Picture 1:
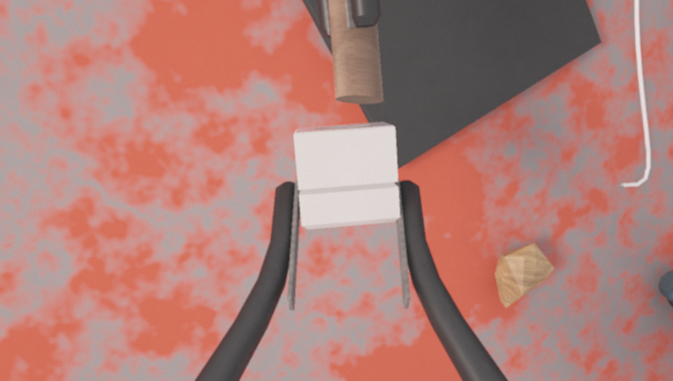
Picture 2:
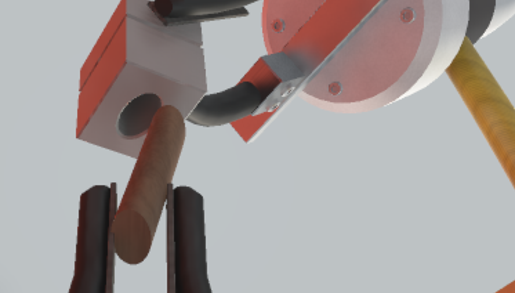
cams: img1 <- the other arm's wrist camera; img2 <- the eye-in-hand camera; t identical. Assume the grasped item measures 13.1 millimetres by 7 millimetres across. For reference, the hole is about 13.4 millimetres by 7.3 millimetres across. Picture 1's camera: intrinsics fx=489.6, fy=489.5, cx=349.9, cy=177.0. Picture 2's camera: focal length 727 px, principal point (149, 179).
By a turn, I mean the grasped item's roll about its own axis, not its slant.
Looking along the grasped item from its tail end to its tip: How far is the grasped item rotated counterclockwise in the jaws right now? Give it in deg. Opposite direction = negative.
-1
